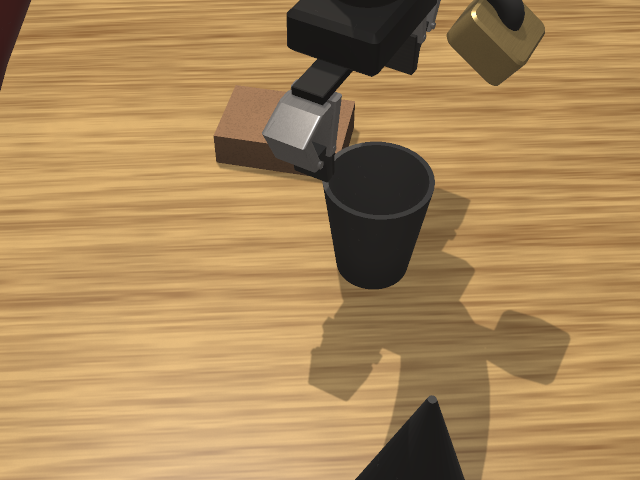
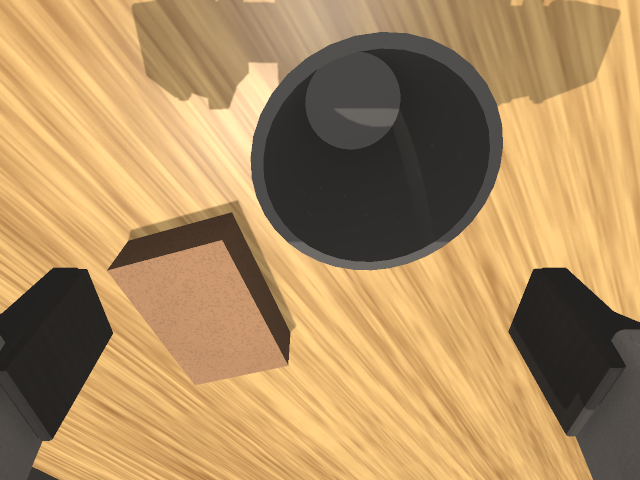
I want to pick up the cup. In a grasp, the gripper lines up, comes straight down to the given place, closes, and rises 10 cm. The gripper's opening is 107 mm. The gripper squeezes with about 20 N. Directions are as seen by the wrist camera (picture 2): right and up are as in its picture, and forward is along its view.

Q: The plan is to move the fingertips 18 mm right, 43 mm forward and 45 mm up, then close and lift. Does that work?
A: Yes.

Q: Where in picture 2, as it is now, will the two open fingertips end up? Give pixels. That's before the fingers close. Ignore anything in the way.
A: (218, 160) and (508, 161)

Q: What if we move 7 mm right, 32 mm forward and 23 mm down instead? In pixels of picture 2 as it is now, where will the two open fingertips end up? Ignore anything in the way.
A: (178, 354) and (491, 353)

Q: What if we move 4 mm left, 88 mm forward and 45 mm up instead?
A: (197, 178) and (417, 179)

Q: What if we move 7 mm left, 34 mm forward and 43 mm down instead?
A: (136, 412) and (447, 410)

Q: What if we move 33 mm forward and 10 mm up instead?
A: (156, 257) and (469, 257)

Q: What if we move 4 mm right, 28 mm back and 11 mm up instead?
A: (35, 264) and (619, 264)

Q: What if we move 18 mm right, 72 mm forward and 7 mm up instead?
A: (235, 259) and (476, 259)

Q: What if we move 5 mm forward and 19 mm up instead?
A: (112, 226) and (509, 227)
